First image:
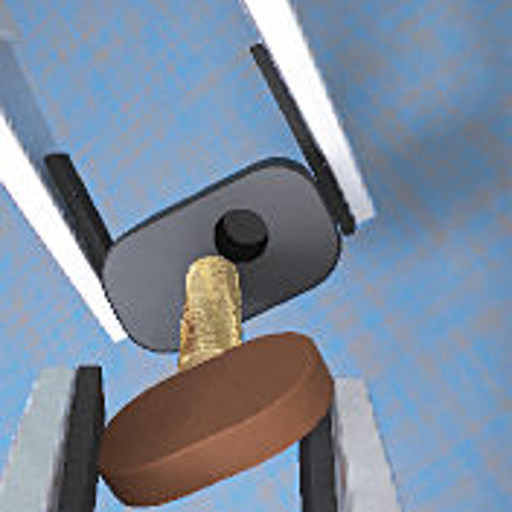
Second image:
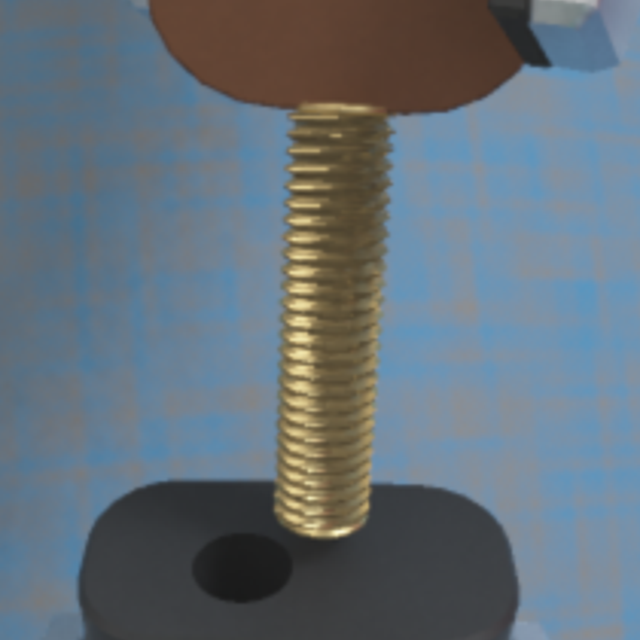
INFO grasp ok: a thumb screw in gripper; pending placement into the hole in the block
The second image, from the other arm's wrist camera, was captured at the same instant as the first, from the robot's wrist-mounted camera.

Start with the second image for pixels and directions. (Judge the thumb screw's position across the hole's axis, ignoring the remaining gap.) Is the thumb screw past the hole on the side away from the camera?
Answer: Yes

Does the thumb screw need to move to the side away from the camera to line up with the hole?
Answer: No

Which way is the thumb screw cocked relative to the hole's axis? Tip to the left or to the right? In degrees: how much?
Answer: left, 1 deg

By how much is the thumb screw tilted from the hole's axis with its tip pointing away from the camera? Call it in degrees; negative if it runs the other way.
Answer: -11

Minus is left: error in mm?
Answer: 6.5 mm
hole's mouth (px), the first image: (240, 236)
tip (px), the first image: (212, 279)
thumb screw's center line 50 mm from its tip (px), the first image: (209, 451)
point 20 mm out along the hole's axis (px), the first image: (232, 255)
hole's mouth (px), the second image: (242, 566)
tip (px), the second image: (321, 516)
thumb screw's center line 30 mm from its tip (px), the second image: (339, 154)
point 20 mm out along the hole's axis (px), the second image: (235, 358)
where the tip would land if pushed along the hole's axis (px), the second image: (320, 538)
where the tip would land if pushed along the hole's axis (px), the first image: (214, 276)
